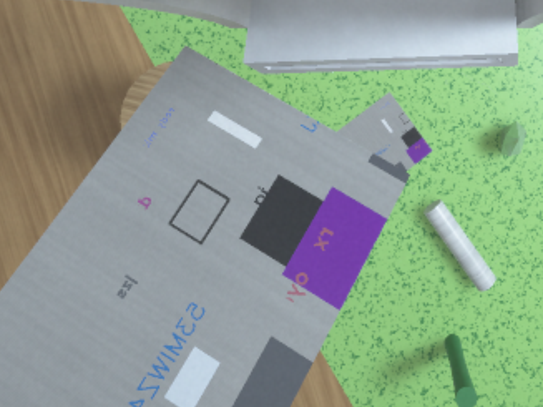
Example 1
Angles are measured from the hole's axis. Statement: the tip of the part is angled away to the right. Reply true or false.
true
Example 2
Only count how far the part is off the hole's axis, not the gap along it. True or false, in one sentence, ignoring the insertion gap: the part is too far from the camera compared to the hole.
False, it is not too far from the camera.
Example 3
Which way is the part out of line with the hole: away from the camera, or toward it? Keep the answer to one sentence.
It is out of line toward the camera.
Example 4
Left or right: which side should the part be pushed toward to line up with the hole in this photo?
right
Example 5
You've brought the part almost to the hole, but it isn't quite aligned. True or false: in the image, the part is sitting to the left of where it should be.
True
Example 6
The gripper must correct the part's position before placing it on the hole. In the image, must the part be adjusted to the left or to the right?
To the right
